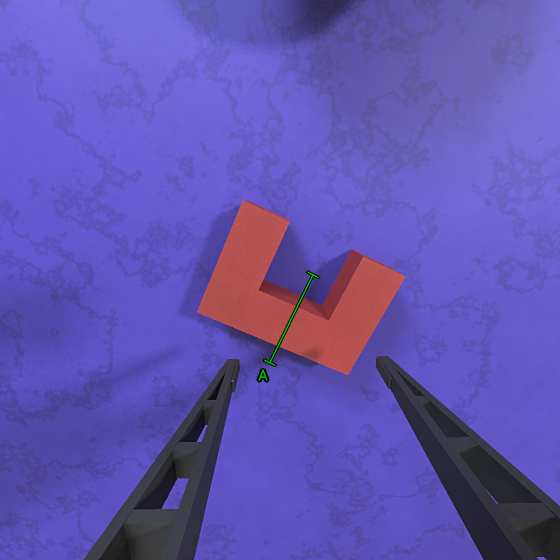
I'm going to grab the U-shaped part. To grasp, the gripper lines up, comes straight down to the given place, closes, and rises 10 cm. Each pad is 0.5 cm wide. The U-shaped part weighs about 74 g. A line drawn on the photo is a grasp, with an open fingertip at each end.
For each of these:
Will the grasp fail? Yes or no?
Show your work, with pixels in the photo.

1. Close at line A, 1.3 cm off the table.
Open fingertips: [269, 362] and [312, 274]
Way in: clear.
The fingers overlap it by 1.0 cm from their tips.
Width at the pads: 2.2 cm
Once gripped, the pads press on it head-on.
Weight: about 74 g
Center of mass: [294, 295], 1.4 cm horizontally from the middle of where it's gripped
The pads can hold that.
Answer: No
